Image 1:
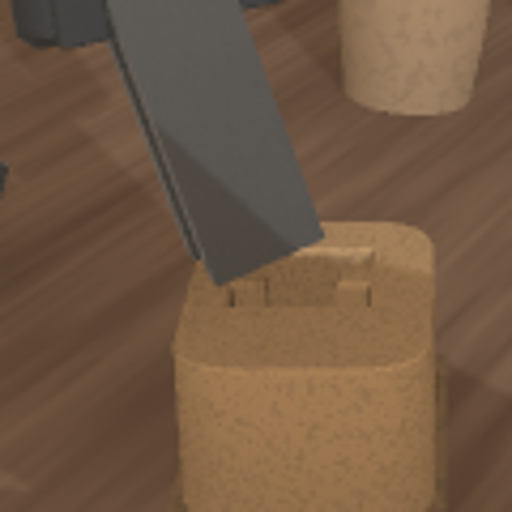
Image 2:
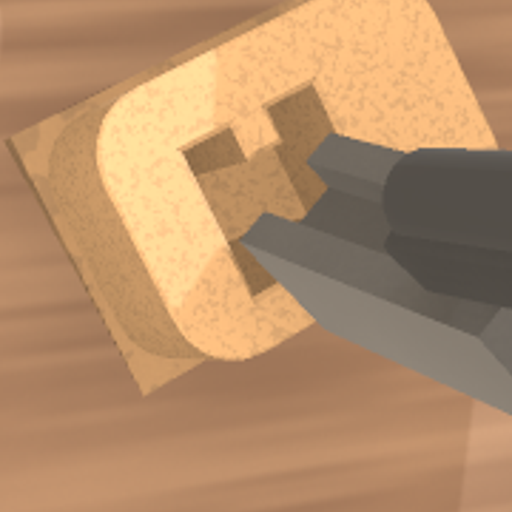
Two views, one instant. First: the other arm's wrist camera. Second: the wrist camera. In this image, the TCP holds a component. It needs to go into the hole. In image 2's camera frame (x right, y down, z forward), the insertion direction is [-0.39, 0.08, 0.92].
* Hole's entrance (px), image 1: (301, 275)
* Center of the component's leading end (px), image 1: (255, 245)
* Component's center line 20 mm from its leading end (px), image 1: (209, 123)
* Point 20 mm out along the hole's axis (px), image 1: (295, 148)
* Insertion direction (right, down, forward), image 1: [0.05, 0.96, 0.28]
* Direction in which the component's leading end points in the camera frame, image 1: [0.34, 0.91, 0.24]
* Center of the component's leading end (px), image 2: (327, 232)
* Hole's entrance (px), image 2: (286, 187)
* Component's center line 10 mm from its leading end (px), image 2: (373, 248)
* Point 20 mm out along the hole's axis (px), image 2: (355, 172)
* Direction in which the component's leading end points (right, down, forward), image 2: [-0.51, -0.17, 0.84]
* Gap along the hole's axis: 4.9 mm
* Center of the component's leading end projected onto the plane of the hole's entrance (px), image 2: (311, 234)
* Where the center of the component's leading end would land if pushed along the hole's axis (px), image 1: (256, 276)

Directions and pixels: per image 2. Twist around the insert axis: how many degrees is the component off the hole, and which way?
22.2°, counterclockwise

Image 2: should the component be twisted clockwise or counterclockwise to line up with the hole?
clockwise

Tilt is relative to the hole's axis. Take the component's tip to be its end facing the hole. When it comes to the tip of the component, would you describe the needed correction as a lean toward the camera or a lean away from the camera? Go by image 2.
Away

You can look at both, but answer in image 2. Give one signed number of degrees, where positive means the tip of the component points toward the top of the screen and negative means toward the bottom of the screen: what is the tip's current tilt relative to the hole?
15.7

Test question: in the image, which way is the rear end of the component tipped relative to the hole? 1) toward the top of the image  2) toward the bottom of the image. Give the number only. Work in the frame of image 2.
2

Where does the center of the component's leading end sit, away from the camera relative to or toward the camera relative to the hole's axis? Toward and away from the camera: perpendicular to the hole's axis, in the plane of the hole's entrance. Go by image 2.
Away

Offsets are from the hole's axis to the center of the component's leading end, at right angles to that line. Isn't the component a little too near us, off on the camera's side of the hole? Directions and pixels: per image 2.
No
